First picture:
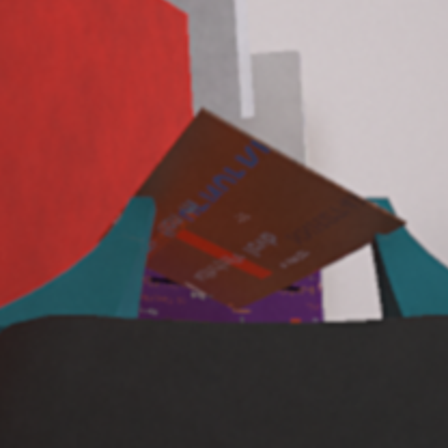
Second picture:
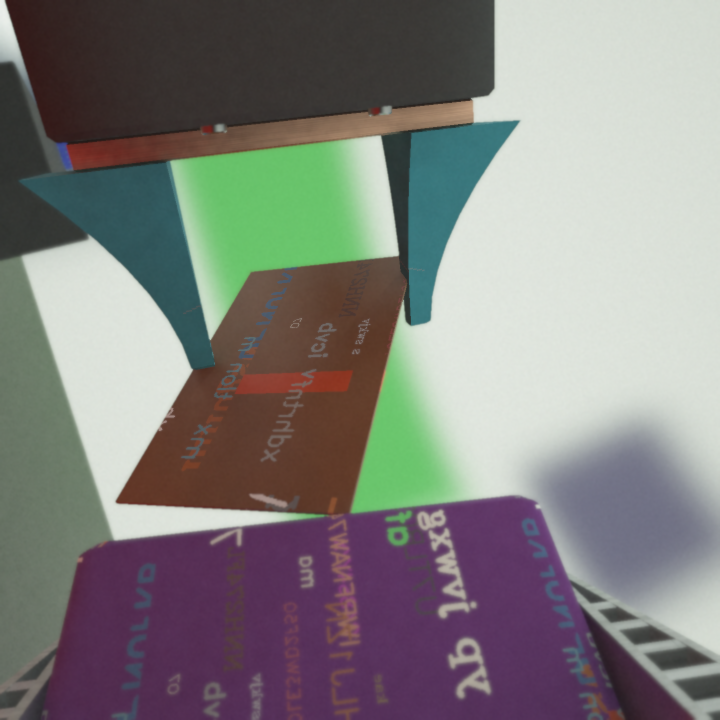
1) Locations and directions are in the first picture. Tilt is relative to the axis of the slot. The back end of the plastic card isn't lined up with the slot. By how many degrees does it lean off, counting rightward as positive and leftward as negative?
+19°
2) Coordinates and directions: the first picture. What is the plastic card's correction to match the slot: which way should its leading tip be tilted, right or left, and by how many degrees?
Right, 19 degrees
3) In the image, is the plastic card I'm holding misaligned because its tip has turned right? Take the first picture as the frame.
No
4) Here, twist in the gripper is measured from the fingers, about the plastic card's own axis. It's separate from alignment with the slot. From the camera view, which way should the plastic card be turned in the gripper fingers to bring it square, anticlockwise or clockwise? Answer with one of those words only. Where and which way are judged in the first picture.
anticlockwise
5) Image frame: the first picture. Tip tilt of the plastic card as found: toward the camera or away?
As found, the tip is tilted 4° toward the camera.
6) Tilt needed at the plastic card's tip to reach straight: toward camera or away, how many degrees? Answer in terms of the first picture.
Away, 4°
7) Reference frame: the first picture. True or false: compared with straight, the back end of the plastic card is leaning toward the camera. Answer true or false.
false
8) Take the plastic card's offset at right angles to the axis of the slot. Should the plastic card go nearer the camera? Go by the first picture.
No
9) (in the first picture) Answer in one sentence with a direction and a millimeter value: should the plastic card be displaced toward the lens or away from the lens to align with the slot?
It should be displaced 5.8 mm away from the lens.
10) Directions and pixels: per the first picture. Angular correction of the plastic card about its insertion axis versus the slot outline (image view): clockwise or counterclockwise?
counterclockwise
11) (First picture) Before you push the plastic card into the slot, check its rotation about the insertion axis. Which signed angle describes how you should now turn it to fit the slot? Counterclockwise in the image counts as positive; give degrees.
+16°
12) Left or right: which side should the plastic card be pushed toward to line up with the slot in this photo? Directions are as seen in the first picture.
right
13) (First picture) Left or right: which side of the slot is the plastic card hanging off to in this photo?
left
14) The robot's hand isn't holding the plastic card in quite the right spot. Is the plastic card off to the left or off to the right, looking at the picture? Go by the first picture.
It's off to the left.
